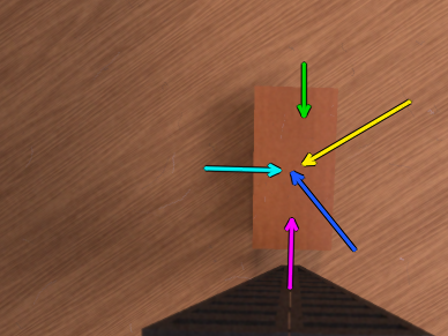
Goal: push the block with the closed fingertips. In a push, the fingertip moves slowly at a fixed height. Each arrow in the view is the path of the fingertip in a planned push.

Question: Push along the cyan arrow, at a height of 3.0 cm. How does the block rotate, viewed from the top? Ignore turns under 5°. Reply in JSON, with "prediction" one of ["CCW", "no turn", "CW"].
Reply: {"prediction": "no turn"}
